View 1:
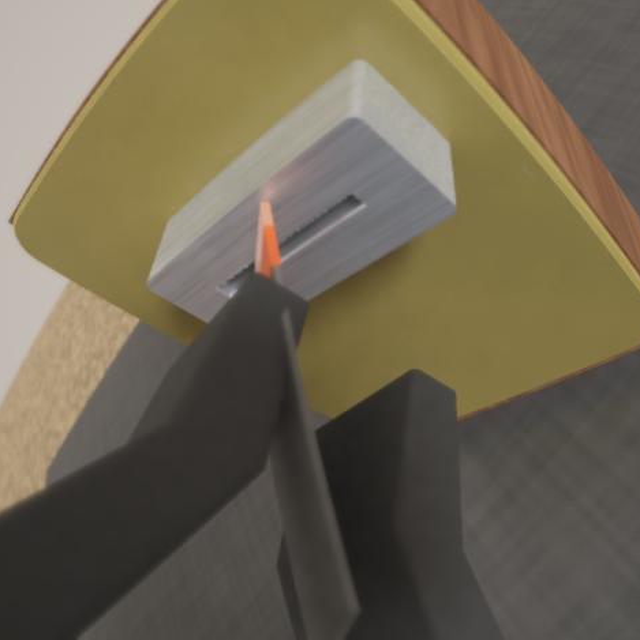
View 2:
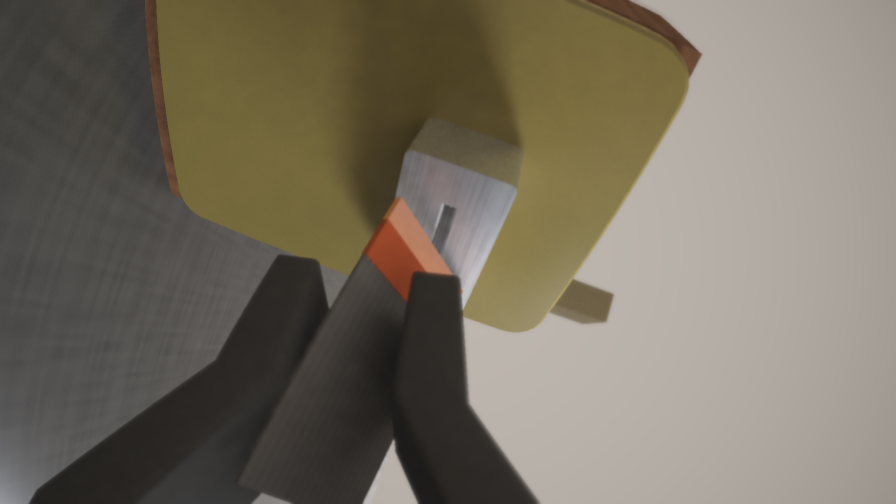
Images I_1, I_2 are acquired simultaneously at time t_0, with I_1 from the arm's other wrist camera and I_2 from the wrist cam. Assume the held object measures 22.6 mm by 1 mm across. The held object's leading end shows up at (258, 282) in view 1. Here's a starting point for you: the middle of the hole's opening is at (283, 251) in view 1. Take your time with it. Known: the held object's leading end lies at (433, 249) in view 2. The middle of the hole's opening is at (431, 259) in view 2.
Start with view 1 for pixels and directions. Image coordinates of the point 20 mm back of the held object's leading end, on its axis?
(282, 425)
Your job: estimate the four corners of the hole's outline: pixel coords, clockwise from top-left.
(218, 289), (351, 195), (363, 205), (229, 296)
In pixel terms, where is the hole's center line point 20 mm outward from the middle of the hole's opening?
(259, 408)
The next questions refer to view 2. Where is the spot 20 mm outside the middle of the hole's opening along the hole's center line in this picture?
(393, 359)
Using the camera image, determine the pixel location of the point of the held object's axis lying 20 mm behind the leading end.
(374, 363)
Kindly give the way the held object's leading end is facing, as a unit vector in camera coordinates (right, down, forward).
[0.39, -0.78, 0.50]
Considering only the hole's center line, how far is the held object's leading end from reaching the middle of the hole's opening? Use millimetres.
2 mm
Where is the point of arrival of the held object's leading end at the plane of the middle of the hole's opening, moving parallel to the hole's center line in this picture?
(436, 240)
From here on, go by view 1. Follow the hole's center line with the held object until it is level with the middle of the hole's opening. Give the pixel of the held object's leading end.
(260, 269)
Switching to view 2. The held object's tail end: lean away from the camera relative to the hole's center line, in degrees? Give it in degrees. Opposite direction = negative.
+16
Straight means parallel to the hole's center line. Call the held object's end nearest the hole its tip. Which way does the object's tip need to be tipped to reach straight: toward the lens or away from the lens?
Away from the lens, by 16°.
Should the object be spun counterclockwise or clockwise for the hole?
Clockwise
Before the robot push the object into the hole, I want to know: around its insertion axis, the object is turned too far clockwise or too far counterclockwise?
Too far counterclockwise
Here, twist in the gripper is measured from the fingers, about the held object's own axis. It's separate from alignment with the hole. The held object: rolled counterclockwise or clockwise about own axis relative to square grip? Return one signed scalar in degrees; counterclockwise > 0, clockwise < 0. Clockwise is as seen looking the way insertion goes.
+29
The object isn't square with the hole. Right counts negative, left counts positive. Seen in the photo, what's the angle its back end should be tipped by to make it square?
-5°
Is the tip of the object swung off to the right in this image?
Yes.
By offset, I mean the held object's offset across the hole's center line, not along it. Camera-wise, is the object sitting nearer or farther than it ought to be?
nearer
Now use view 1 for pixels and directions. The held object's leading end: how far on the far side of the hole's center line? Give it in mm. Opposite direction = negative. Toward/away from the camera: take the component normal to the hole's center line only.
+4
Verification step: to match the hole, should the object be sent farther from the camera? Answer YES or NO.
NO
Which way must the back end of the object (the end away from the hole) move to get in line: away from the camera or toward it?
Away from the camera
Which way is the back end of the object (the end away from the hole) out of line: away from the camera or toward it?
Toward it
